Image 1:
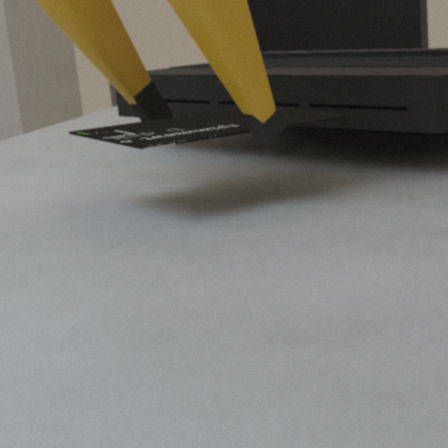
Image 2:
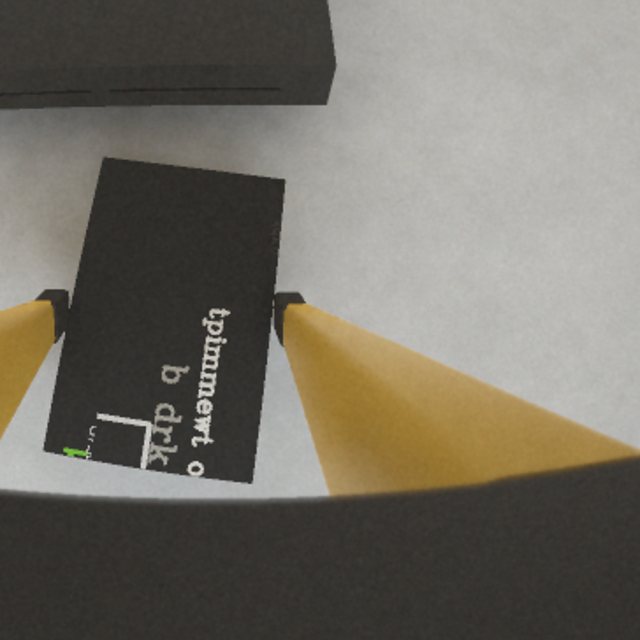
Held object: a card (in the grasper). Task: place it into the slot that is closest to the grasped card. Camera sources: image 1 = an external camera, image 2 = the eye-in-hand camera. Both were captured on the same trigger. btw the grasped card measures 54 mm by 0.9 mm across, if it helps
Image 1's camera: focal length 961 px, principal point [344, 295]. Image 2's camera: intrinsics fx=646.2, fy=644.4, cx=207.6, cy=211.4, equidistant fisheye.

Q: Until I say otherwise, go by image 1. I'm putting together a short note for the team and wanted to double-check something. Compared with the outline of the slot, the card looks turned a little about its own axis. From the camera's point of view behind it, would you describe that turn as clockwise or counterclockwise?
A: Clockwise
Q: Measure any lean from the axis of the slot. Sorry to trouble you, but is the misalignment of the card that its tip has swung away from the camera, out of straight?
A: No
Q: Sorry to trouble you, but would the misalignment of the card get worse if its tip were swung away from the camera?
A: No
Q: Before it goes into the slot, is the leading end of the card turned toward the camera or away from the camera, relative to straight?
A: toward
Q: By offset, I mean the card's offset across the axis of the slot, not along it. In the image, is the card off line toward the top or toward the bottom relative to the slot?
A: Toward the top
